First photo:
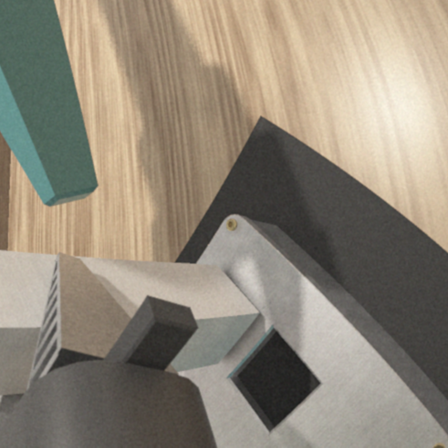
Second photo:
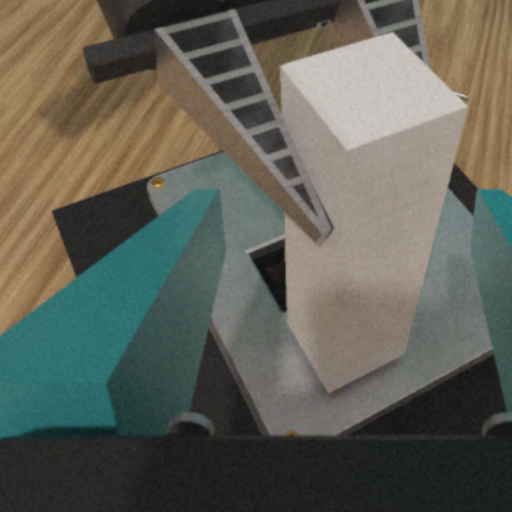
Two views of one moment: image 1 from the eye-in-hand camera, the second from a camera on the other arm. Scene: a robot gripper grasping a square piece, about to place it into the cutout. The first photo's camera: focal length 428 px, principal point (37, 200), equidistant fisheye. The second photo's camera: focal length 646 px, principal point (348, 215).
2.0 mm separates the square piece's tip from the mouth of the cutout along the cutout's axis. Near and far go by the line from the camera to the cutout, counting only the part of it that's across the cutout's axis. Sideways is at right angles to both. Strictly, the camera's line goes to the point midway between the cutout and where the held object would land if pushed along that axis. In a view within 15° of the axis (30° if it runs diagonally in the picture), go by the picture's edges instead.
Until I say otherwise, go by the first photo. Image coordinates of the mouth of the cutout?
(271, 381)

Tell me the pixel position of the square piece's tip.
(219, 314)

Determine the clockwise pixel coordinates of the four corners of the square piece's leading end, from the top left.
(218, 268), (257, 312), (219, 359), (186, 315)

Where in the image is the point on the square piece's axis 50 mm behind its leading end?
(137, 320)

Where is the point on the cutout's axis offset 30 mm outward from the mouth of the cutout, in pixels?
(231, 394)

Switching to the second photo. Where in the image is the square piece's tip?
(344, 340)

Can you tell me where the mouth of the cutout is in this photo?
(300, 264)

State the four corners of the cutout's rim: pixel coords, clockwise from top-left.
(247, 251), (316, 223), (354, 278), (282, 311)

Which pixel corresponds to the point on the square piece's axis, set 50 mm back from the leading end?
(353, 257)

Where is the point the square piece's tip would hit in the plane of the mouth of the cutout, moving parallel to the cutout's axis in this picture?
(344, 343)

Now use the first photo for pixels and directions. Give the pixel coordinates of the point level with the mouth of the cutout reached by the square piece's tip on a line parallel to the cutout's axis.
(222, 314)

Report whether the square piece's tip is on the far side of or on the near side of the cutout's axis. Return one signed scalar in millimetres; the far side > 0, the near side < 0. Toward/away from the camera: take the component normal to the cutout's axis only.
20.7

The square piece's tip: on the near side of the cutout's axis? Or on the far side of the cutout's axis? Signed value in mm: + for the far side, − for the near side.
20.7

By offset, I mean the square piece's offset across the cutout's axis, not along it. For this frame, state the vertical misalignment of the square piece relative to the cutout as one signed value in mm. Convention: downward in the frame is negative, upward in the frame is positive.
+32.4 mm

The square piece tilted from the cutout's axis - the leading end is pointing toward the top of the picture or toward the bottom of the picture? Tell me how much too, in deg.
Up, 1°

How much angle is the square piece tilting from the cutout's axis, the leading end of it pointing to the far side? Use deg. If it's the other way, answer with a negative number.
-1
